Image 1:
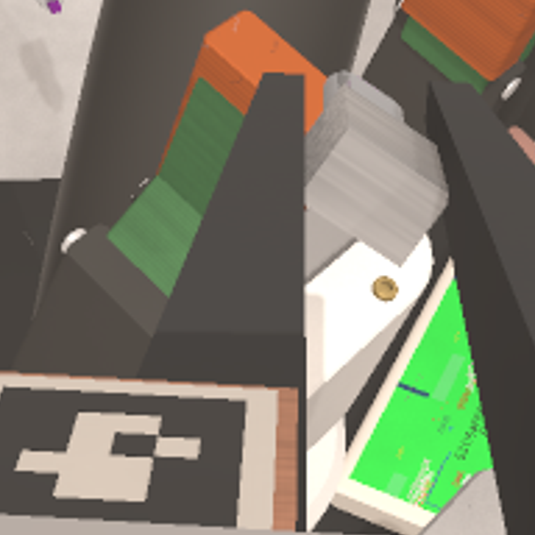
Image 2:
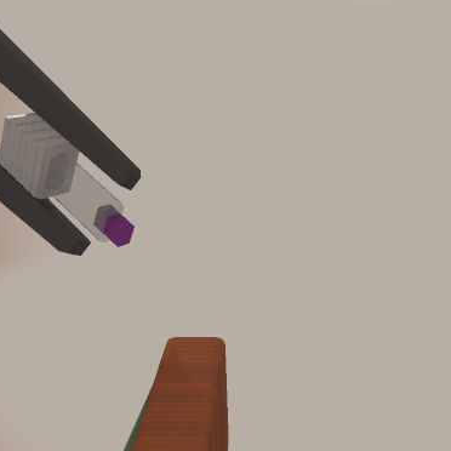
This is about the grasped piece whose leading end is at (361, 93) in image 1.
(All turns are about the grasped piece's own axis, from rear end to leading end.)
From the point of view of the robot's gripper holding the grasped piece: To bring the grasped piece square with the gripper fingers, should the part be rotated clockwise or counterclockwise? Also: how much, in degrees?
counterclockwise, 32°

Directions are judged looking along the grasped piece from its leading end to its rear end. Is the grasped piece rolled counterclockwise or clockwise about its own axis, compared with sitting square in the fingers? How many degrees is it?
counterclockwise, 32°

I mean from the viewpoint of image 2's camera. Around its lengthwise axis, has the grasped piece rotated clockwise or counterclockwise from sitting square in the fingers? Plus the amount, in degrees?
counterclockwise, 32°
